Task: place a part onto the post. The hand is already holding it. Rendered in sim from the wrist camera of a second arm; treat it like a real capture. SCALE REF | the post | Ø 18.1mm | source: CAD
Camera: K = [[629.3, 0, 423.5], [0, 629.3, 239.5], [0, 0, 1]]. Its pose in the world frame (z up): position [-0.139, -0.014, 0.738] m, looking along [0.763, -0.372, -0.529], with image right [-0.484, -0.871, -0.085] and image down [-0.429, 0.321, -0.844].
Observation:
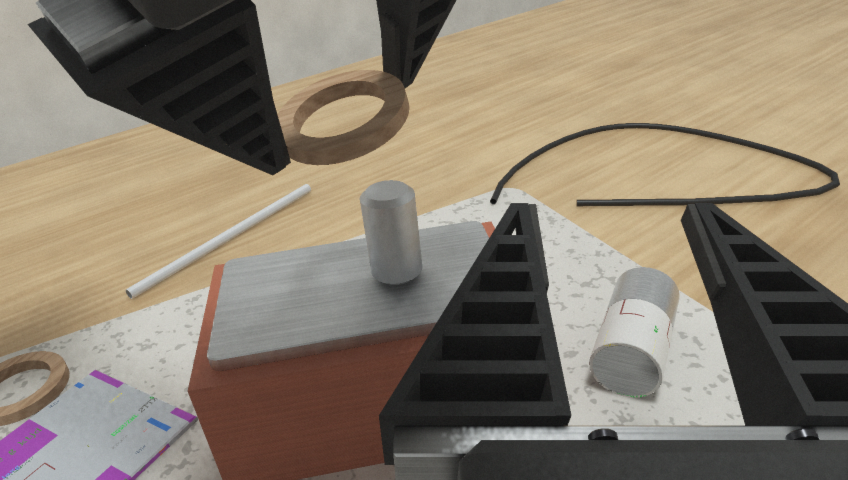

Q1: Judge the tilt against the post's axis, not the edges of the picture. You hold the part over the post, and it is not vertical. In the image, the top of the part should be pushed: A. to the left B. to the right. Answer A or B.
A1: B
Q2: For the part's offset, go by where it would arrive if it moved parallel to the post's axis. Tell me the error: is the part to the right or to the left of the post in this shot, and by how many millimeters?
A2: To the left, 10 millimeters
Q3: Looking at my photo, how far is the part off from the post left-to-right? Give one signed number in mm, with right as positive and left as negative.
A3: -10 mm
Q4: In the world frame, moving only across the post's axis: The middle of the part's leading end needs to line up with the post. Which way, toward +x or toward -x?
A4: +x
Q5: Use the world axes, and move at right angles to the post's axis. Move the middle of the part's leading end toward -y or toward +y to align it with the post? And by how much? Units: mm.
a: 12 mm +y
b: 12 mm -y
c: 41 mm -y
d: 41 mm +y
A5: b
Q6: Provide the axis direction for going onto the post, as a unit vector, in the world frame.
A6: [0.00, 0.00, -1.00]
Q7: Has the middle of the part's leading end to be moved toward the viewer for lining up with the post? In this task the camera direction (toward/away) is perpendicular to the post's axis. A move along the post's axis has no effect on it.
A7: No
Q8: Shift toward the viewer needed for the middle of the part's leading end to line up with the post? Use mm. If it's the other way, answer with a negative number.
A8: -9
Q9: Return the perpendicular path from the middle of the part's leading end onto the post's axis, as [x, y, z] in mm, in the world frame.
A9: [4.8, -12.3, 0.0]
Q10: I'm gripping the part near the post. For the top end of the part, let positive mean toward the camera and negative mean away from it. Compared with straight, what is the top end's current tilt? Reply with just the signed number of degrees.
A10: 11
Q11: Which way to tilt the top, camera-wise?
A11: Away from the camera.
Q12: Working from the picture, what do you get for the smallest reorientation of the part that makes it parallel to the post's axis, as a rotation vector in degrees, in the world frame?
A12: [13, 7, 0]
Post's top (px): [386, 190]
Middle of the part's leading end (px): [344, 122]
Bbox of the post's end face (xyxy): [364, 180, 408, 200]
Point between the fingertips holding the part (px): [339, 121]
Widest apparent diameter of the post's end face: 43 px
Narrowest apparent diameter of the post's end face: 20 px
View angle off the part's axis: 59°
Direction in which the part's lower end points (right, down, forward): [0.23, 0.69, 0.69]
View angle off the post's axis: 63°
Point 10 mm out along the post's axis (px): [382, 162]
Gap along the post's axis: 28 mm
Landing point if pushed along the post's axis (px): [358, 207]
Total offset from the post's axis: 13 mm
